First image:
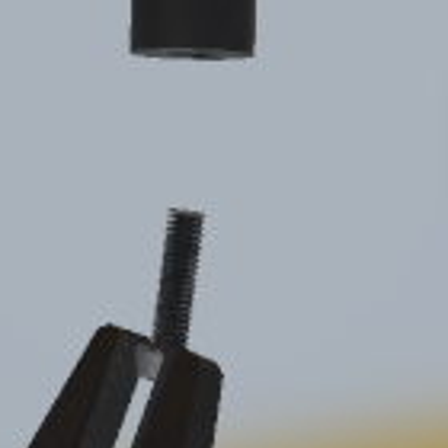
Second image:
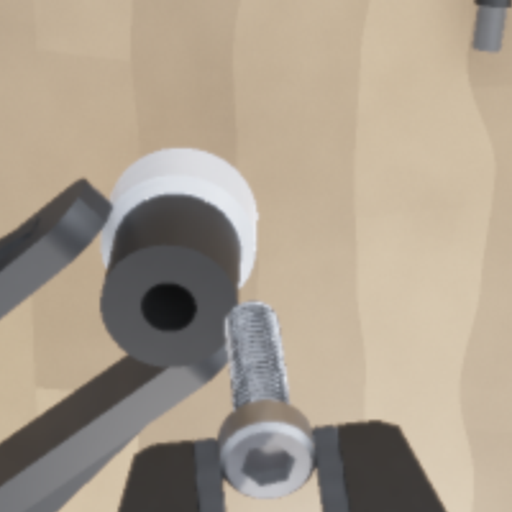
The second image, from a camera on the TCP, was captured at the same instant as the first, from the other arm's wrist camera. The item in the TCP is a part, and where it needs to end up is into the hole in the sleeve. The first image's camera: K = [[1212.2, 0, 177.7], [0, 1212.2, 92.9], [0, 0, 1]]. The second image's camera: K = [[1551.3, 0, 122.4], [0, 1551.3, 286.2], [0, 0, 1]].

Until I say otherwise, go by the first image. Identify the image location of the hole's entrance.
(192, 54)
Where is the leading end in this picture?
(187, 210)
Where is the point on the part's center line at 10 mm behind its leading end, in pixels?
(176, 290)
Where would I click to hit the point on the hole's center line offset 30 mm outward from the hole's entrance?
(185, 315)
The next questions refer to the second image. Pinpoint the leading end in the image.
(251, 322)
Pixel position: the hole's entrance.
(168, 307)
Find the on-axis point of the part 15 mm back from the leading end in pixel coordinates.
(263, 420)
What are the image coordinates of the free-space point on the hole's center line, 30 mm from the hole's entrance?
(145, 468)
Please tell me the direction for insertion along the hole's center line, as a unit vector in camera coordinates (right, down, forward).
[0.10, -0.46, 0.88]
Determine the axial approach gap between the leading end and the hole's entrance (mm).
18.6
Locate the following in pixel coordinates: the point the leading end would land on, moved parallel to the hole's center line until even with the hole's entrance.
(255, 235)
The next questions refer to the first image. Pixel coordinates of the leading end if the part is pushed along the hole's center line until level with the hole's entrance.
(190, 63)
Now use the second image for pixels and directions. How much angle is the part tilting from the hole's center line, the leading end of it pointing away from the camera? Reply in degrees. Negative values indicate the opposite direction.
-3.8
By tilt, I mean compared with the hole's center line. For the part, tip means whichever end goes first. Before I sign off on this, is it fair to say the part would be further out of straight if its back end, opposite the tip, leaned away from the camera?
Yes
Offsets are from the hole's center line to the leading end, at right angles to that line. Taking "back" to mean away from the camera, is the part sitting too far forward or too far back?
too far forward
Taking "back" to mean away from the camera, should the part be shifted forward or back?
back
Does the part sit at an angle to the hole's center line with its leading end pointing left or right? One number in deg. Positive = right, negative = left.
-5.3
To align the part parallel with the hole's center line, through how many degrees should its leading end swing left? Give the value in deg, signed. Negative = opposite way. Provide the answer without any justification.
-5.3
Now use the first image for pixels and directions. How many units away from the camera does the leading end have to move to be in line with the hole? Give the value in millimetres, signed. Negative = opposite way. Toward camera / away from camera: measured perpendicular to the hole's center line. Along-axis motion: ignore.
-12.4
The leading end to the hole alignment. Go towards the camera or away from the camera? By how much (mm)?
12.4 mm towards
